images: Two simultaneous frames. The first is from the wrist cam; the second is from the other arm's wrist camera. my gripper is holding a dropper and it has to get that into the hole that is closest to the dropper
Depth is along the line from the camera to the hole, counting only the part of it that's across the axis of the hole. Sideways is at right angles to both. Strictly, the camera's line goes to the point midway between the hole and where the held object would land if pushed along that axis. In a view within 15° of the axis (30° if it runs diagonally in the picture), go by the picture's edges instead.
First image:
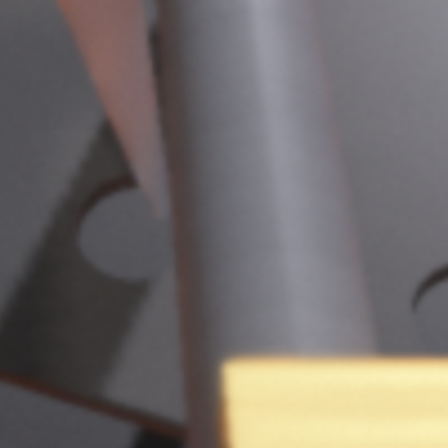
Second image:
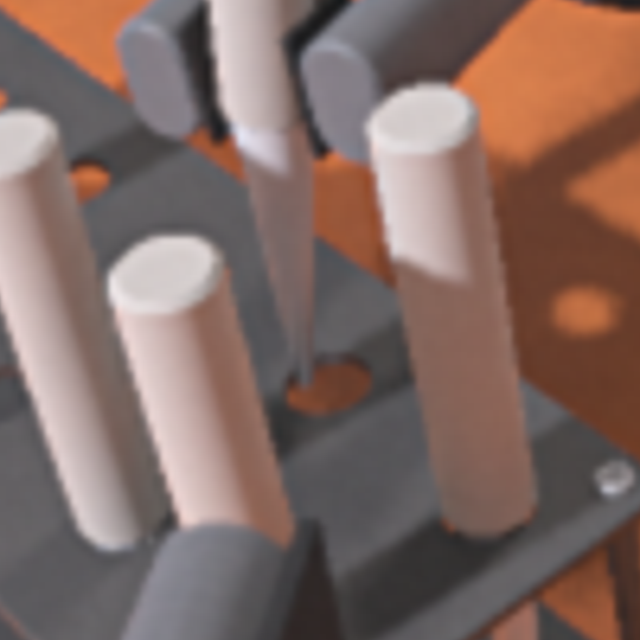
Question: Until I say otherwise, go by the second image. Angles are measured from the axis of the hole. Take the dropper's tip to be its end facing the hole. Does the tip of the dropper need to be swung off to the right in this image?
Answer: Yes.

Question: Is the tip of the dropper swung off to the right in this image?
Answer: No.

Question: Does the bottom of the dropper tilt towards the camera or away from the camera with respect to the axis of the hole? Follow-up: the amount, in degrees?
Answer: 4.9 deg away

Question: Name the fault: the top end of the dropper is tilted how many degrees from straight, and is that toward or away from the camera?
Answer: 4.9 degrees toward the camera
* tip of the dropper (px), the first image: [161, 209]
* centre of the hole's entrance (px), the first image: [135, 225]
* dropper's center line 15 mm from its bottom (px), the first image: [135, 119]
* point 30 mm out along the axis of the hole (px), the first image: [114, 36]
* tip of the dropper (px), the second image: [305, 383]
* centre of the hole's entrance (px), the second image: [328, 382]
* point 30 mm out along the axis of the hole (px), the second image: [291, 219]
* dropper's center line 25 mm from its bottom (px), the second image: [289, 255]
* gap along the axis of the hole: 0.3 mm
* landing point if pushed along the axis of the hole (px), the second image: [305, 384]
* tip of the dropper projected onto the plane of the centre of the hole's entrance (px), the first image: [161, 210]
